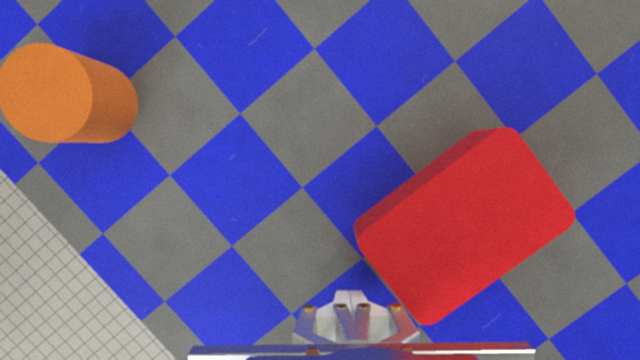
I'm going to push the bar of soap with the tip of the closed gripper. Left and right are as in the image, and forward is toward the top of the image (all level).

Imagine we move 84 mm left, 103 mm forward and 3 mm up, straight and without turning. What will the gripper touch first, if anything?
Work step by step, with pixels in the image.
Path of the gripper's tip: [349, 305] to [183, 111]
Height above the table: 14 mm to 16 mm
Nothing is in the way.
Answer: Nothing

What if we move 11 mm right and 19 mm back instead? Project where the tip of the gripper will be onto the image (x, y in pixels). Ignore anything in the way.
[368, 339]

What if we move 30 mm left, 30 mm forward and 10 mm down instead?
[294, 245]

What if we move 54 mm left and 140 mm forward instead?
[242, 34]

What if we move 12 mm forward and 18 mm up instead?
[352, 301]

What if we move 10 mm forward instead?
[349, 288]
